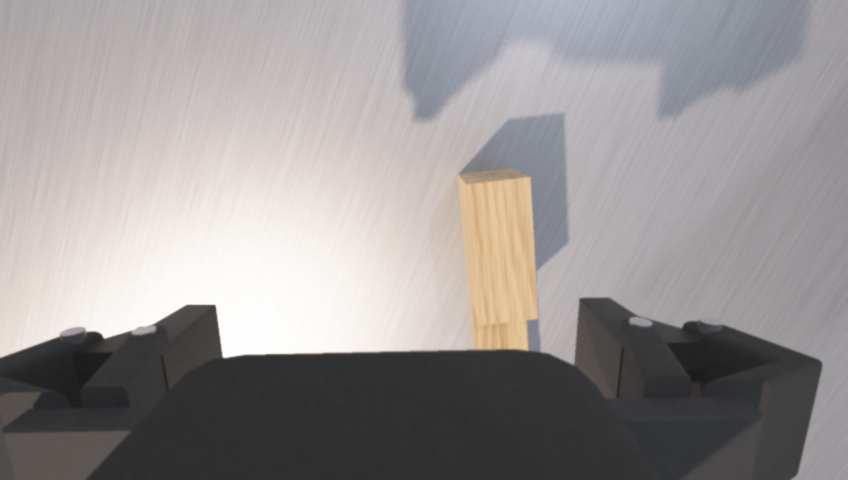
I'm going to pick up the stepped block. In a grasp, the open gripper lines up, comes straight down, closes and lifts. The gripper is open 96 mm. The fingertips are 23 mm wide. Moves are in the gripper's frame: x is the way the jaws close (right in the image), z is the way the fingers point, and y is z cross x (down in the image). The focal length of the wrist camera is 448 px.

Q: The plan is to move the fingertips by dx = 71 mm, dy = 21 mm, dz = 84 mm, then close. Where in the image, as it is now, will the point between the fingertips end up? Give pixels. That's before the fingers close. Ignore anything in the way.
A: (560, 295)

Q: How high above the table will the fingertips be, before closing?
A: 21 mm

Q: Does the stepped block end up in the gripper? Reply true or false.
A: true

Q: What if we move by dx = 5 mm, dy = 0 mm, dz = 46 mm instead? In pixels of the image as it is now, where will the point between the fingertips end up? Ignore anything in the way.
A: (417, 282)

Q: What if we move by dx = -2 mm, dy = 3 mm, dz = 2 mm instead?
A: (393, 345)

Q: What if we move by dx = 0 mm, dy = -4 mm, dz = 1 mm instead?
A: (399, 323)
